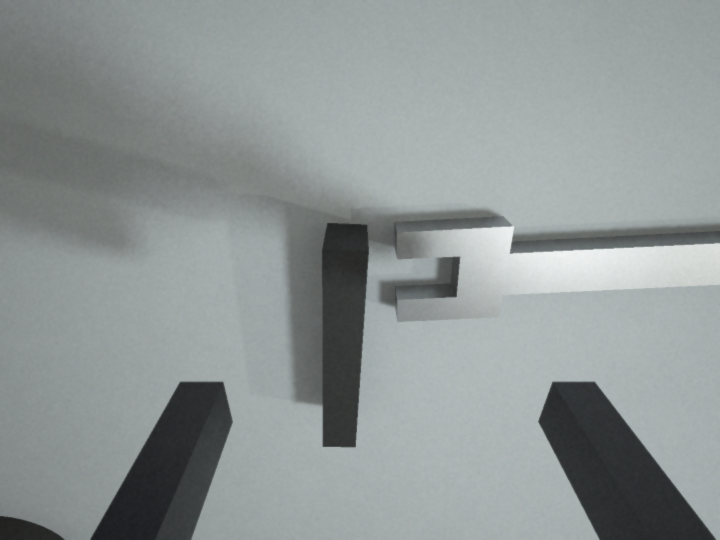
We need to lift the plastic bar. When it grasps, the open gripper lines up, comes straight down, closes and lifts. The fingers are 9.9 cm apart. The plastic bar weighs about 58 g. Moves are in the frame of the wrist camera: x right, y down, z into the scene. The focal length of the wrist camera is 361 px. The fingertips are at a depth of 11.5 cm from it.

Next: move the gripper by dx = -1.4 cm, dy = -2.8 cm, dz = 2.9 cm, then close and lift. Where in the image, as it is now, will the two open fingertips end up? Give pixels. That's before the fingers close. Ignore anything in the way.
(221, 300) and (470, 301)

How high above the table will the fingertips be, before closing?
3.8 cm

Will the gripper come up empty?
Yes
